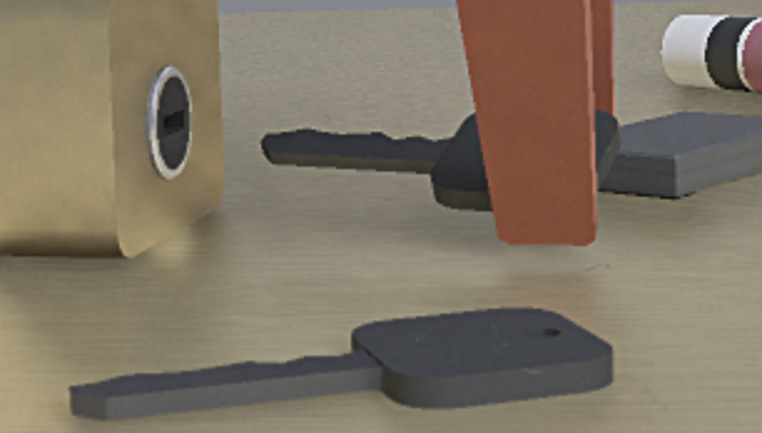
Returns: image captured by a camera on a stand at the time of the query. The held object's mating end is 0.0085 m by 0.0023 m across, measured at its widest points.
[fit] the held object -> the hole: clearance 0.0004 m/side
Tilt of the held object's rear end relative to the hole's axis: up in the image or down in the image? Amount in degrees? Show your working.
Tip at [265, 143]
50 mm back along its center line: [564, 160]
If it were straight, that would be at [578, 144]
The difference has a component of 14.7 px down in the image
At about 6.68 px/mm, that's 14.7 / 6.68 = 2.2 mm
Its rear end leans asin(2.2 / 50) = 3° that way, so its tip points up in the image
Answer: 3° down

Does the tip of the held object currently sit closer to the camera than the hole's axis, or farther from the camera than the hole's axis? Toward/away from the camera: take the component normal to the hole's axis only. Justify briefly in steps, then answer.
Tip at [265, 143], hole at [173, 122]
Gap along the axis ≈ 10.5 mm
Pushed straight in, it lands at [202, 143]
Its miss has a component of 28.9 px farther from the camera
Scale that way ≈ 2.19 px/mm
Offset = 28.9 / 2.19 = 13.2 mm
Answer: farther

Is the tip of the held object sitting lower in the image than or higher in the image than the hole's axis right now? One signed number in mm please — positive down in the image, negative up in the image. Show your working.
Tip at [265, 143], hole at [173, 122]
Gap along the axis ≈ 10.5 mm
Pushed straight in, it lands at [202, 143]
Its miss has a component of 20.2 px down in the image
Scale that way ≈ 6.37 px/mm
Offset = 20.2 / 6.37 = 3.2 mm
Answer: 3.2

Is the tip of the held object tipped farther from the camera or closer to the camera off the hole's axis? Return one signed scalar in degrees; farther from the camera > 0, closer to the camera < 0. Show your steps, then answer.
If it were straight, the held object would be seen about 73° from end-on
It's seen about 62° from end-on
Its rear end leans 73 - 62 = 11° closer to the camera, so its tip points farther from the camera
Answer: 11

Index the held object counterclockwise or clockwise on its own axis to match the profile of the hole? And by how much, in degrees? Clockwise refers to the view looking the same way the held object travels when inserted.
23° clockwise

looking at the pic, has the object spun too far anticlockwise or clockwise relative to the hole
anticlockwise

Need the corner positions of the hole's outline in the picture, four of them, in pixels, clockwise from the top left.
[162, 117], [183, 109], [184, 128], [163, 136]

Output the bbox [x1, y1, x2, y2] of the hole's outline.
[162, 109, 184, 136]

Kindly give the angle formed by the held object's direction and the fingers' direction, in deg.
87
